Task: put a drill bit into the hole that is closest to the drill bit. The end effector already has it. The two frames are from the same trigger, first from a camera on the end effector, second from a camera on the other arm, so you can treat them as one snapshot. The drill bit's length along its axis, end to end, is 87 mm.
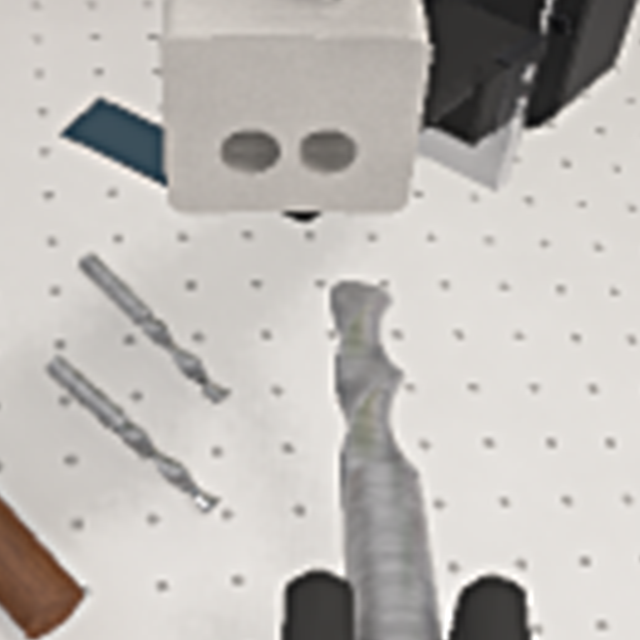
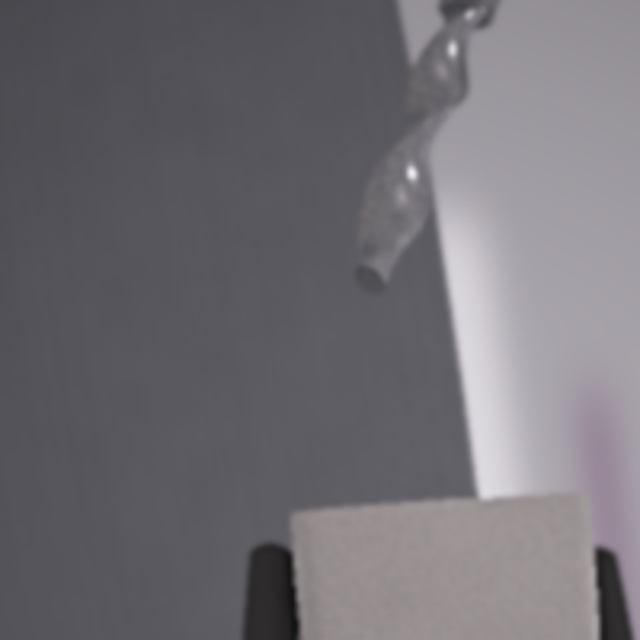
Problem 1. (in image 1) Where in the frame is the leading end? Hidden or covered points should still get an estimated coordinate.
(361, 294)
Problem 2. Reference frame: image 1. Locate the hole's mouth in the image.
(327, 152)
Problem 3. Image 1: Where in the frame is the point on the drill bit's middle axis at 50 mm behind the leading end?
(382, 504)
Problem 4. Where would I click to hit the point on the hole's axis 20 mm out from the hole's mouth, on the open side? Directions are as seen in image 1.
(334, 245)
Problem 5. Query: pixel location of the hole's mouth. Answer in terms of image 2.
(392, 510)
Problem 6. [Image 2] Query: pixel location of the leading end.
(370, 280)
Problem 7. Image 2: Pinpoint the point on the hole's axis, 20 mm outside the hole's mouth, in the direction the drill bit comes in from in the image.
(378, 354)
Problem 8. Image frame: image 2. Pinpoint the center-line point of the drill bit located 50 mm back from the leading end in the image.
(468, 5)
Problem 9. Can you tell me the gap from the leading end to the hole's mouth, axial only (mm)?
28.9 mm
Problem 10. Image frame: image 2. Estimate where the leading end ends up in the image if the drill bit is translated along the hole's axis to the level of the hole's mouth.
(392, 509)
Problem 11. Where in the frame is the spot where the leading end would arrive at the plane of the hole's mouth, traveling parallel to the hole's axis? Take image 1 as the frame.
(348, 155)
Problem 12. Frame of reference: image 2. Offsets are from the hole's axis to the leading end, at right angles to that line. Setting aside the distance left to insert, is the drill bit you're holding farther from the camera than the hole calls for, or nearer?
Nearer
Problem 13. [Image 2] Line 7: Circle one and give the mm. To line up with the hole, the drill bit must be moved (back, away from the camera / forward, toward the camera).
Back, away from the camera, 3.2 mm
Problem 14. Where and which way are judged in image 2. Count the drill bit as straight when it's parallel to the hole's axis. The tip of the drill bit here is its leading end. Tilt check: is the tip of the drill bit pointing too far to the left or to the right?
left
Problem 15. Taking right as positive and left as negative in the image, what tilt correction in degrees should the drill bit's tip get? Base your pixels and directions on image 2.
21°
